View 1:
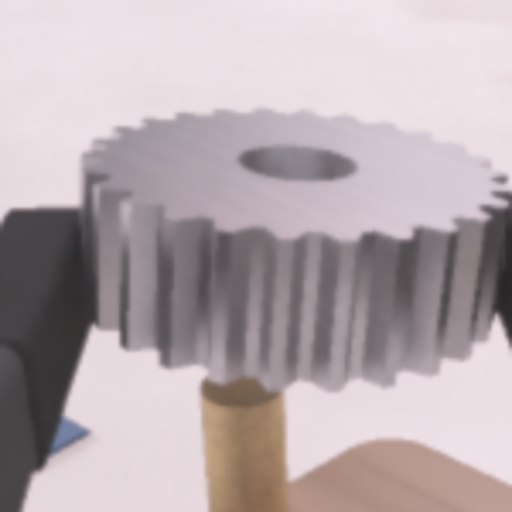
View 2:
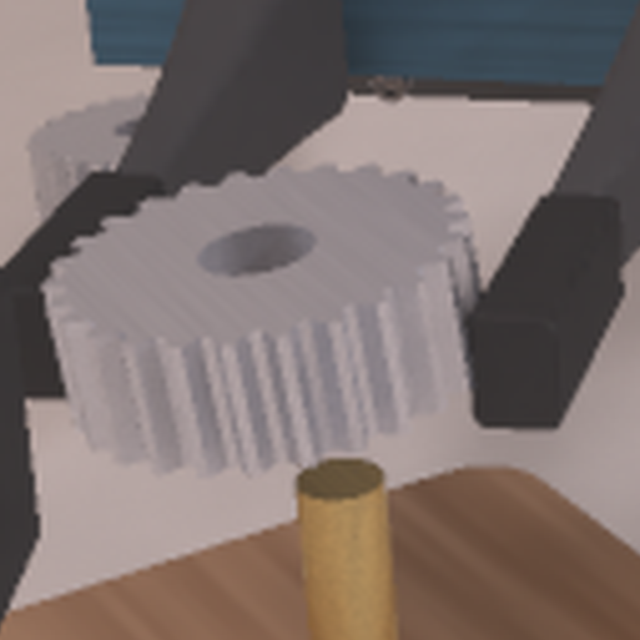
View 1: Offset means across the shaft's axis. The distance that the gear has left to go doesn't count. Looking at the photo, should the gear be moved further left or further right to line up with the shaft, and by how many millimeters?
Further left, 5 mm

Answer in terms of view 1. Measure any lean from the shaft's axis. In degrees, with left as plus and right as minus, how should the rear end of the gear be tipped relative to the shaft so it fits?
+5°

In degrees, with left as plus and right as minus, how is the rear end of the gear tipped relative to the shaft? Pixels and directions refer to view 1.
-5°

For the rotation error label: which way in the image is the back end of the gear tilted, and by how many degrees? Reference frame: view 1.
Right, 5°
